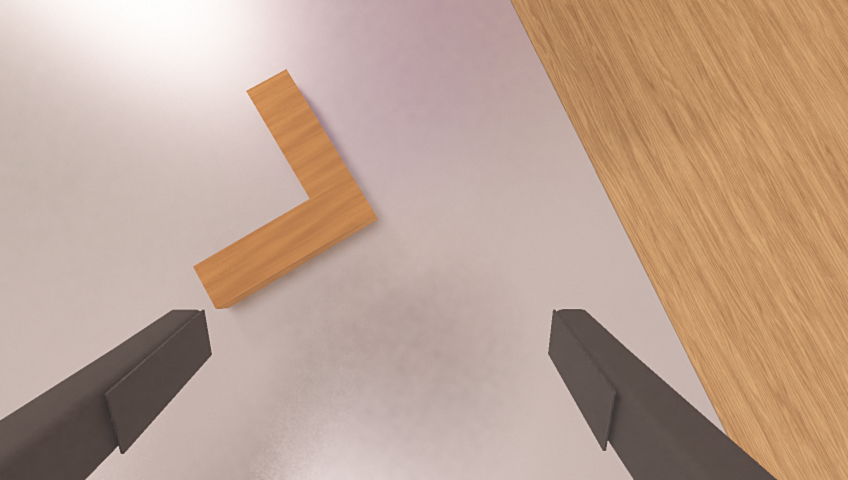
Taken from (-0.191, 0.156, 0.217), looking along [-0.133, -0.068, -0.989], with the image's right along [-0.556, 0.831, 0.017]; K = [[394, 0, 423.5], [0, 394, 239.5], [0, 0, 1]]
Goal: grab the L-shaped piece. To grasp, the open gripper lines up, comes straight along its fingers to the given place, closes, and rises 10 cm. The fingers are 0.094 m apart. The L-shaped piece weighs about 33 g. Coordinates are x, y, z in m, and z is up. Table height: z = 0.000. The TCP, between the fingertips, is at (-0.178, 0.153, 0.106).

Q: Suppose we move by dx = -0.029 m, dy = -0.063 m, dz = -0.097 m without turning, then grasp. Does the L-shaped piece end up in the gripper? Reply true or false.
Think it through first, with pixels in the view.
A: Open fingertips: (244, 205) and (418, 206)
Their height above the table: 0.009 m
Way in: clear.
The fingers overlap it by 0.008 m from their tips.
Width at the pads: 0.052 m
Once gripped, the pads press on it about 20° from head-on.
Weight: about 33 g
Center of mass: (294, 195)
The pads can hold that.
Answer: true

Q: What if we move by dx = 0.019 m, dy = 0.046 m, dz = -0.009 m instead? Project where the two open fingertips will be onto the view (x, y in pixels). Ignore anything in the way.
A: (312, 479) and (642, 477)

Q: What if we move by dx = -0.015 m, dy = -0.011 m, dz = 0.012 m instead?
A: (186, 262) and (559, 262)
